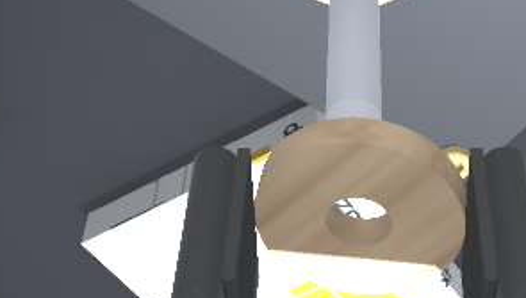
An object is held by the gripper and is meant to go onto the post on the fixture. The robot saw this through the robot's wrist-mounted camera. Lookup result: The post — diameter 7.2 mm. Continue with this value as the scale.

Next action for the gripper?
Swing the object's back end 6 degrees to the right, pivoting on its leading end. Move the object 0.0011 m to the left and 0.0010 m away from the viewer. Then push it straight on.

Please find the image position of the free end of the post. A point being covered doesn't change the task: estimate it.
(353, 128)

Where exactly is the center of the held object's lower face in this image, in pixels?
(362, 194)

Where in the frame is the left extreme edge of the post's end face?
(337, 128)

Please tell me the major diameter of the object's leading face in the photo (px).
207 px

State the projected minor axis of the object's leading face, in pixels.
148 px

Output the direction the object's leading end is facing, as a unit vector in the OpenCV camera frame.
[0.10, -0.58, 0.81]

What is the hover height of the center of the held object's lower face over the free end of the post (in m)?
0.0128 m

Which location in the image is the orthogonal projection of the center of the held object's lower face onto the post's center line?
(352, 201)

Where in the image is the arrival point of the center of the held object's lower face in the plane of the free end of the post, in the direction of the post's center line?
(362, 122)

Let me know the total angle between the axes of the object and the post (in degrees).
6 degrees
